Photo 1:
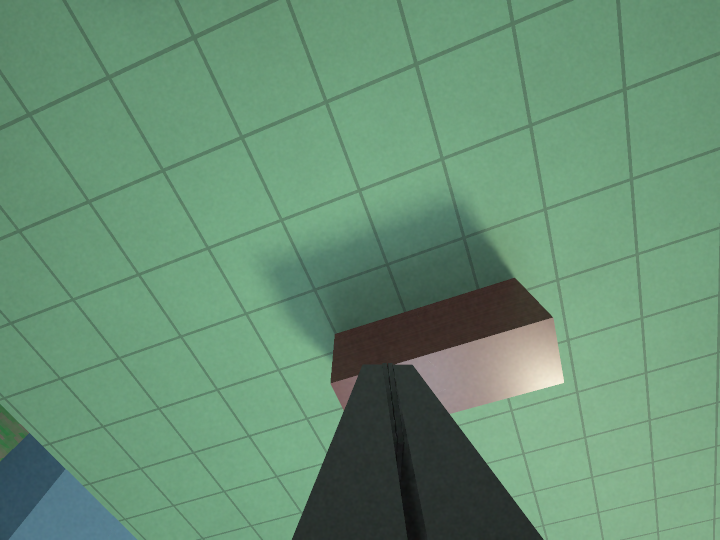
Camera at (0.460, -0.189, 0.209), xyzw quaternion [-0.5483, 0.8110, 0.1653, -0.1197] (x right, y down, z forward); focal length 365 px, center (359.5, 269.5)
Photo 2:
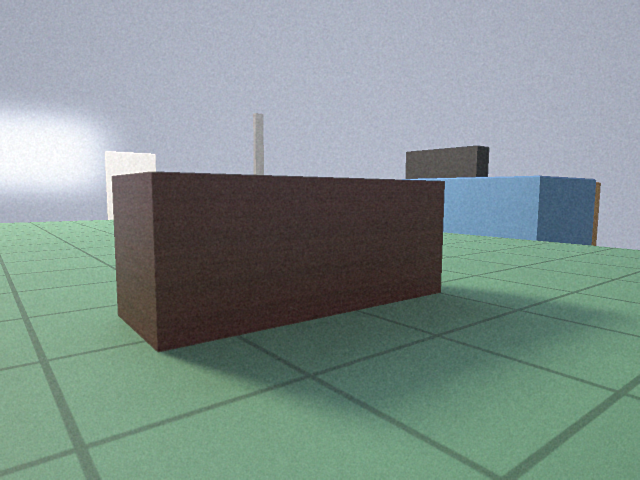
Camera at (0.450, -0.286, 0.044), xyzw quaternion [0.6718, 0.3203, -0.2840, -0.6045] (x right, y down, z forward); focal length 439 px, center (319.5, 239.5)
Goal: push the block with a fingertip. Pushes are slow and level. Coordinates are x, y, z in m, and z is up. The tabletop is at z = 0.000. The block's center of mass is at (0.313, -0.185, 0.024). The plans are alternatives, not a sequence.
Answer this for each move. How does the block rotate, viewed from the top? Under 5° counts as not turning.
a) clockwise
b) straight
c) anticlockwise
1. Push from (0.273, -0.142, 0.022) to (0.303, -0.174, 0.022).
a
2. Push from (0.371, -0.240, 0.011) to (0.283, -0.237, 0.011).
a
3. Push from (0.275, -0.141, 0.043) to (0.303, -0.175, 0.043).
a
